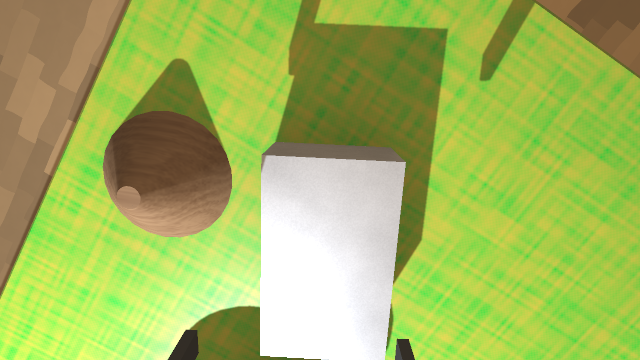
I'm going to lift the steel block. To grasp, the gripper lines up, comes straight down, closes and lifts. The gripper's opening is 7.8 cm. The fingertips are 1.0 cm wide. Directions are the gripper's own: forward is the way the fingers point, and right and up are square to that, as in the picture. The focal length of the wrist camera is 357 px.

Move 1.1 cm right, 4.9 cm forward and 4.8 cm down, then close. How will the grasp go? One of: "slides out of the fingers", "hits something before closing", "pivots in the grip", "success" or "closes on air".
closes on air
